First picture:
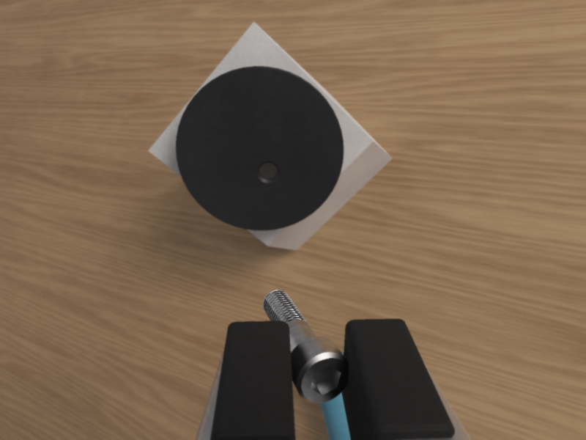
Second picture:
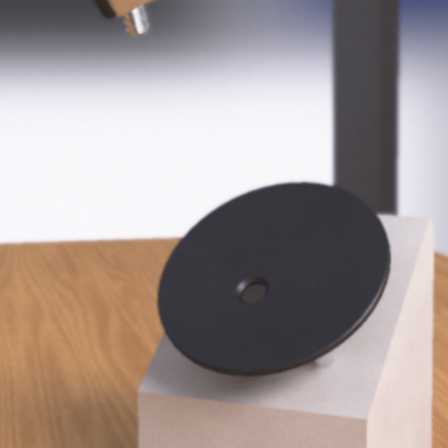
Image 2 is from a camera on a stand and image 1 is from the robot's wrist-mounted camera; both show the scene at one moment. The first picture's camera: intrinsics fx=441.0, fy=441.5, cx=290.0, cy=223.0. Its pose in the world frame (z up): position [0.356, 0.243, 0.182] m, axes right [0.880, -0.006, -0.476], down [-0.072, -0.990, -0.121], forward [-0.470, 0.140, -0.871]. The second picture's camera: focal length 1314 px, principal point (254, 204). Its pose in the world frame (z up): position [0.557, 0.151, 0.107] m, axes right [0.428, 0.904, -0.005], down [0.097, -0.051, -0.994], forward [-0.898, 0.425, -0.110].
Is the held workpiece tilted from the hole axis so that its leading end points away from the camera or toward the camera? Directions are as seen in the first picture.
Away
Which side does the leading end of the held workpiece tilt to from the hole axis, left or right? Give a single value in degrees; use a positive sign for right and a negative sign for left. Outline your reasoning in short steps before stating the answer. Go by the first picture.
Leading end at (275, 301)
20 mm back along its center line: (317, 367)
If it were straight, that would be at (276, 385)
The difference has a component of 40.6 px right
At about 7.3 px/mm, that's 40.6 / 7.3 = 5.6 mm
Its tail end leans asin(5.6 / 20) = 16° that way, so its leading end points left
=> -16
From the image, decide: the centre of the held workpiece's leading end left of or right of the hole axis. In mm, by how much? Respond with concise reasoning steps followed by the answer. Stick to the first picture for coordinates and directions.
Leading end at (275, 301), hole at (268, 172)
Gap along the axis ≈ 83.9 mm
Pushed straight in, it lands at (274, 164)
Its miss has a component of 6.0 px right
Scale that way ≈ 2.84 px/mm
Offset = 6.0 / 2.84 = 2.1 mm
=> Right, 2.1 mm
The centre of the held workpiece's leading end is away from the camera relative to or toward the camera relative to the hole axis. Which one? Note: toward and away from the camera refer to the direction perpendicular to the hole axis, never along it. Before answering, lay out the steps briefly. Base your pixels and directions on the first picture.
The first picture: leading end at (275, 301), hole at (268, 172)
The second picture: leading end at (137, 26), hole at (252, 289)
Let g be the gap along the axis, d the offset away from the first picture's camera, and s the offset to the right in the first picture
s ≈ 2.1 mm
In the first picture it looks 22.8 mm out along the axis: 0.3 g + 0.95 d - 0.02 s = 22.8
In the second picture it looks 55.4 mm out along the axis: 0.68 g - 0.02 d - 0.73 s = 55.4
Solving: g = 83.7 mm, d = -2.4 mm
=> Toward
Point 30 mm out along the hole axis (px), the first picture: (267, 203)
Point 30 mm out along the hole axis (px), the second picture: (211, 208)
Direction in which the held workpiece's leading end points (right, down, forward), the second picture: [0.08, 0.51, 0.86]
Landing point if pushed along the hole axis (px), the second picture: (266, 290)
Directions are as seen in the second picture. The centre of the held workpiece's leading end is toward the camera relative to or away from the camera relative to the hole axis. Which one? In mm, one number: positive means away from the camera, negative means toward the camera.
-2.0
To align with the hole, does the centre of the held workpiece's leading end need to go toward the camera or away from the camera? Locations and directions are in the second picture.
Away
